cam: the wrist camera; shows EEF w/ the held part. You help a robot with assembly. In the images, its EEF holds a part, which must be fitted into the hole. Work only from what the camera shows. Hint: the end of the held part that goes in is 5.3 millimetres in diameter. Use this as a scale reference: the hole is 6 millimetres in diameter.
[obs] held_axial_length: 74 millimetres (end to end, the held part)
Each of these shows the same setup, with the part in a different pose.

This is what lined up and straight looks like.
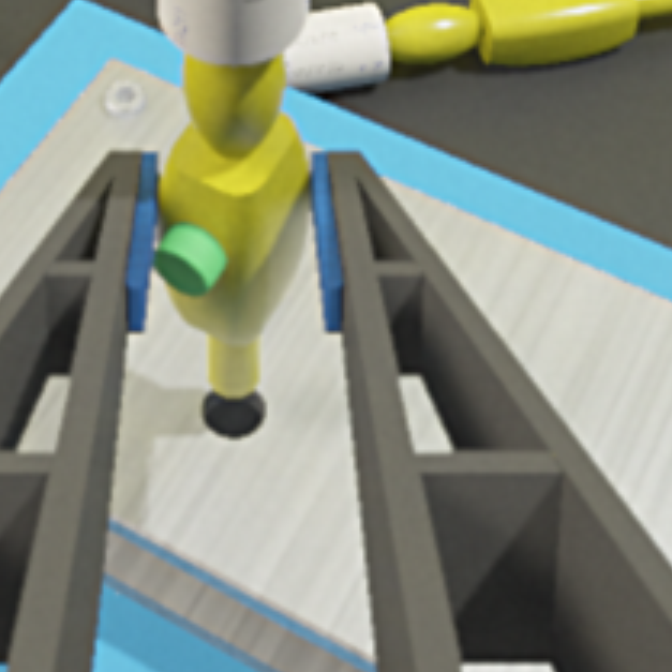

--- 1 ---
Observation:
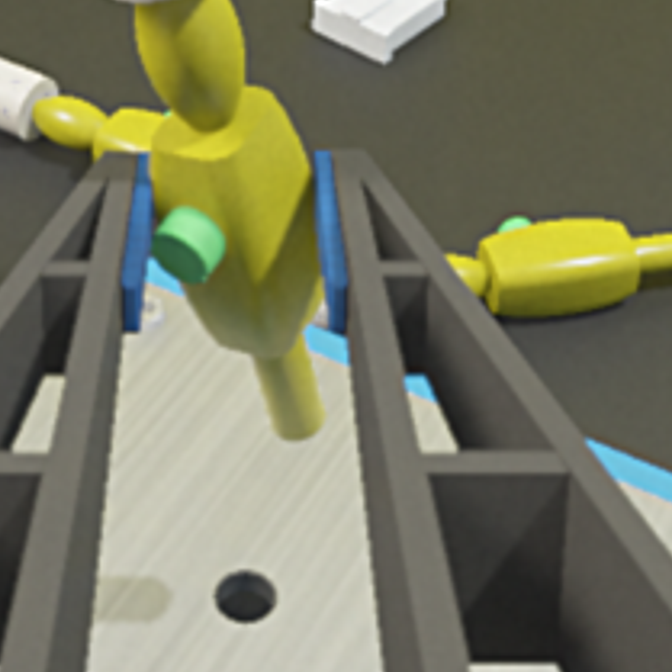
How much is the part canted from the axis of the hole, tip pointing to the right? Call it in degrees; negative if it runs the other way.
13
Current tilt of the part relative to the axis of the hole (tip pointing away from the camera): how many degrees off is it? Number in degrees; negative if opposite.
0
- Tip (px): (298, 421)

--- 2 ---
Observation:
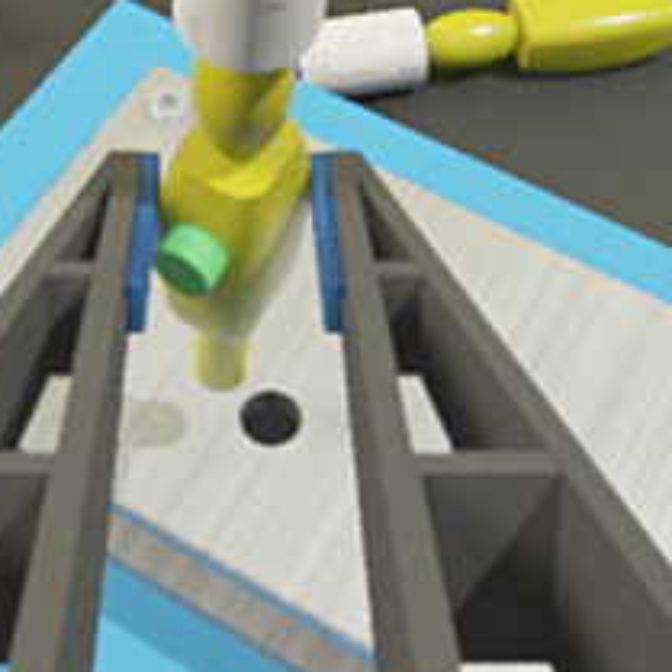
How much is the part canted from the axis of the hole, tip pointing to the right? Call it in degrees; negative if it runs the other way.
-3
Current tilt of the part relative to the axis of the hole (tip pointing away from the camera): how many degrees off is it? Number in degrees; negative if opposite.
0
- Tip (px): (220, 369)

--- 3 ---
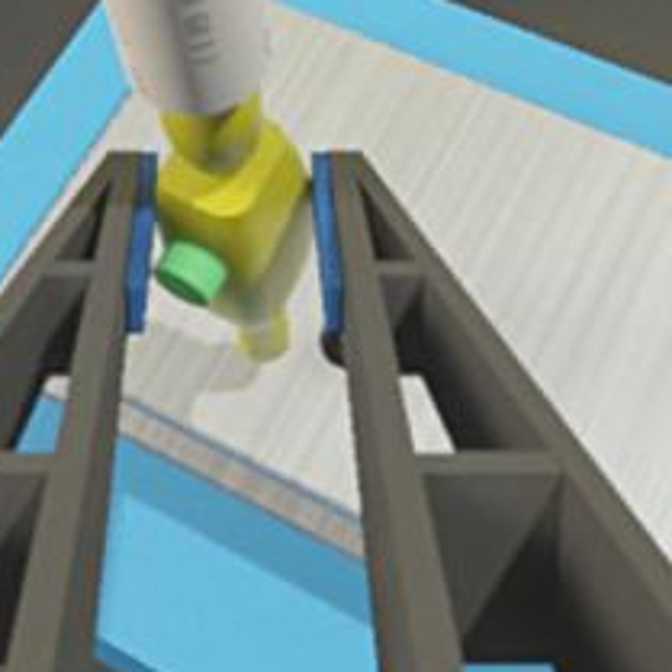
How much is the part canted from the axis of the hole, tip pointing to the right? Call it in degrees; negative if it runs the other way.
0
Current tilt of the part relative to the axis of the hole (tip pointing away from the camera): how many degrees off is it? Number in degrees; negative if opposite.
0
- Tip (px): (265, 338)

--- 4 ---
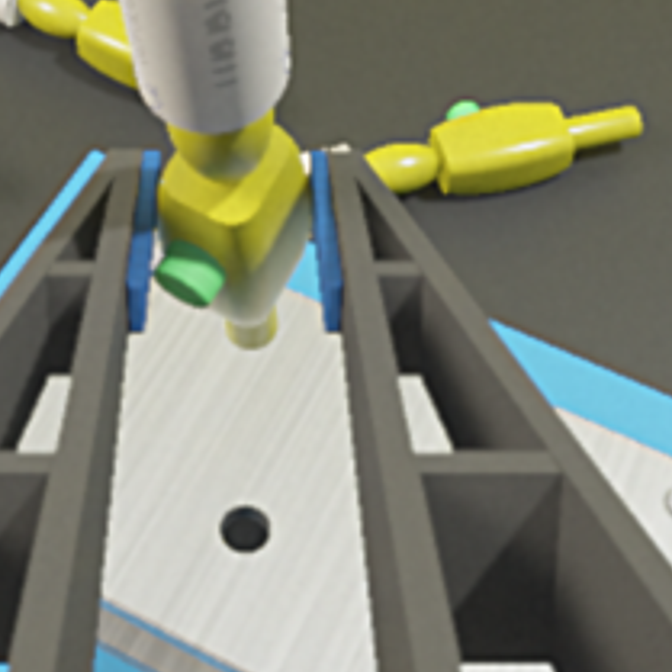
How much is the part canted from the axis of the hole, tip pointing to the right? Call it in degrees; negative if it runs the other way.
3
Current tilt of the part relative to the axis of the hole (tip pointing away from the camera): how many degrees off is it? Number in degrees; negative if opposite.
11
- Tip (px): (251, 326)

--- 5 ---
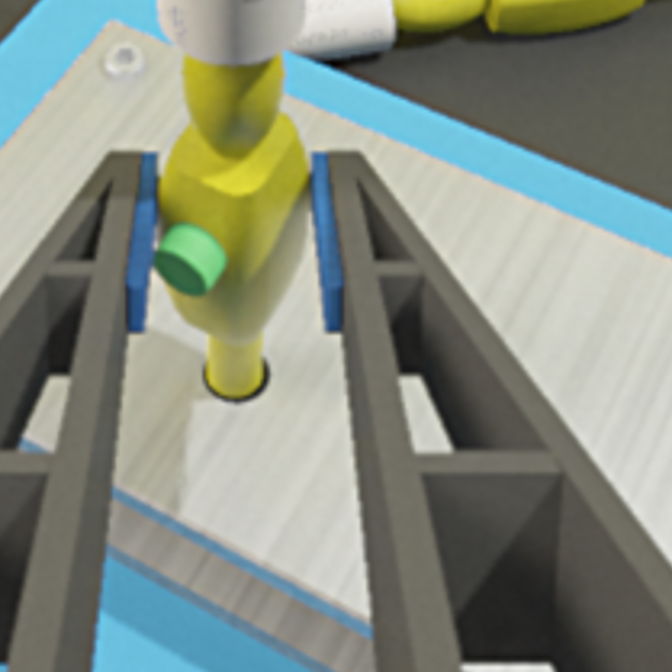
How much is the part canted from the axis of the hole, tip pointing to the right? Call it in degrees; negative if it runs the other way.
0
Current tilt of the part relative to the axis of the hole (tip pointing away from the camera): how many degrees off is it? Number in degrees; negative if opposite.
0
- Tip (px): (234, 374)

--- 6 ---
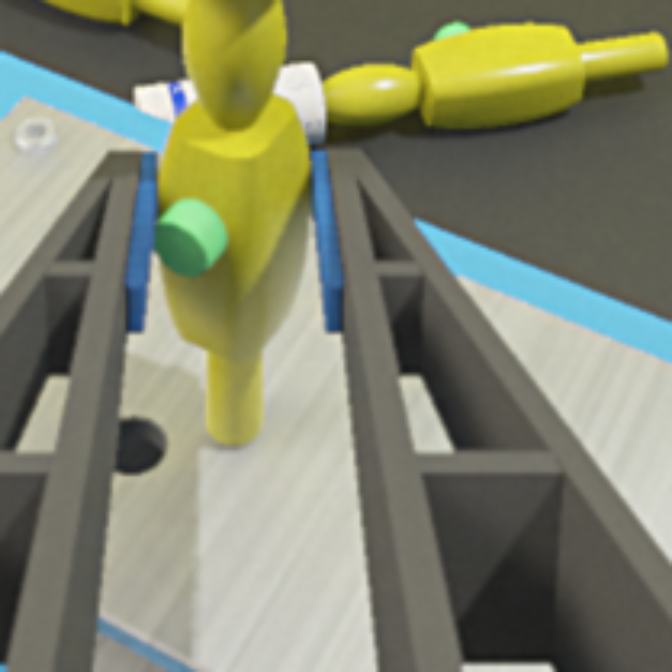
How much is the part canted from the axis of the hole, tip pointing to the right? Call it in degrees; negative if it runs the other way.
0
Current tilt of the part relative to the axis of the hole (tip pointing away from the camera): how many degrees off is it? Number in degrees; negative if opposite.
-7
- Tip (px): (234, 425)

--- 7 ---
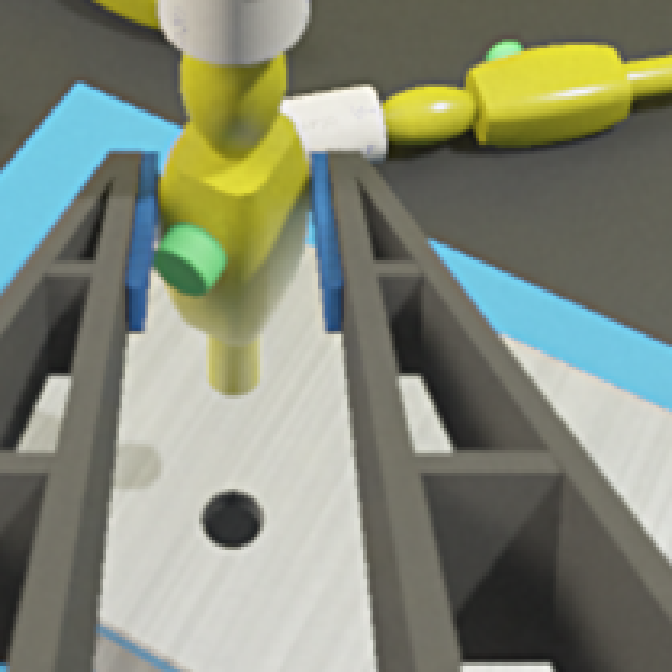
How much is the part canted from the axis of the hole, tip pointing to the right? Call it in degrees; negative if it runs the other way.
0
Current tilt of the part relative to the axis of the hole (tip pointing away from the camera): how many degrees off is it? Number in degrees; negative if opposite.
0
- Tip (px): (233, 374)
